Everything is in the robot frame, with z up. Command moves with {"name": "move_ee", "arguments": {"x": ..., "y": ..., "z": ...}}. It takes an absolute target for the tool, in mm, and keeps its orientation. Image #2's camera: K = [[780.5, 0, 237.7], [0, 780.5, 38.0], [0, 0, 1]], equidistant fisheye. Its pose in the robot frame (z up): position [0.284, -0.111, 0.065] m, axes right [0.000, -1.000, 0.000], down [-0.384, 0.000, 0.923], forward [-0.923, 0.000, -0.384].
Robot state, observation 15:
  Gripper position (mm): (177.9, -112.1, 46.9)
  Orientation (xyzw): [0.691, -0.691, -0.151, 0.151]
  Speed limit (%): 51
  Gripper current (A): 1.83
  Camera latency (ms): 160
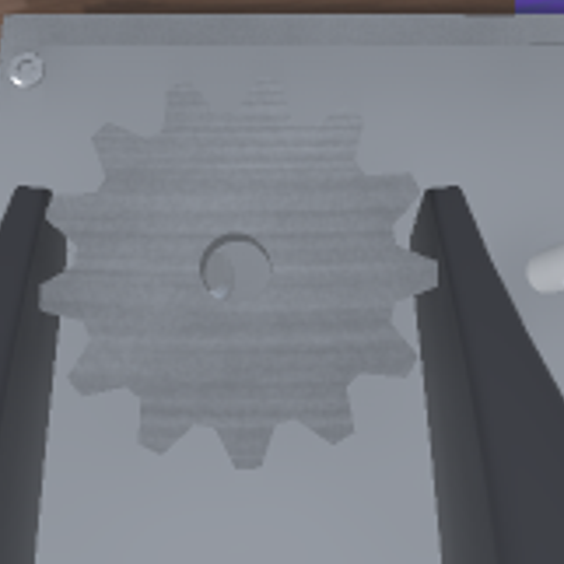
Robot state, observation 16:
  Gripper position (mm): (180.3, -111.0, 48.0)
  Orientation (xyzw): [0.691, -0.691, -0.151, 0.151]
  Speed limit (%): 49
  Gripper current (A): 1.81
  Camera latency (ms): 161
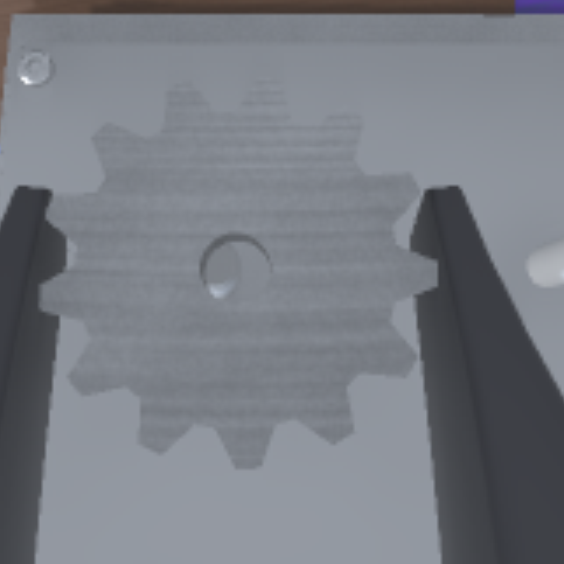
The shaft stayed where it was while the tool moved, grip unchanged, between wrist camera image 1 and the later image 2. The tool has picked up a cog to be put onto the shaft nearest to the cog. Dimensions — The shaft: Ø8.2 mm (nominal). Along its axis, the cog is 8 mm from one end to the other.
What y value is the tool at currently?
-111.0 mm
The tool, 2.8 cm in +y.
{"name": "move_ee", "arguments": {"x": 180.3, "y": -83.0, "z": 48.0}}
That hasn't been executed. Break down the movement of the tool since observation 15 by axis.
(2.4, 1.1, 1.1)
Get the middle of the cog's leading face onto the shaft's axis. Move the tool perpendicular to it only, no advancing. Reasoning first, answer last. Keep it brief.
Now at (180.3, -111.0, 48.0)
Move by (0.0, 3.8, -2.4)
x: 180.3 + 0.0 = 180.3
y: -111.0 + 3.8 = -107.2
z: 48.0 - 2.4 = 45.6
Final answer: {"name": "move_ee", "arguments": {"x": 180.3, "y": -107.2, "z": 45.6}}
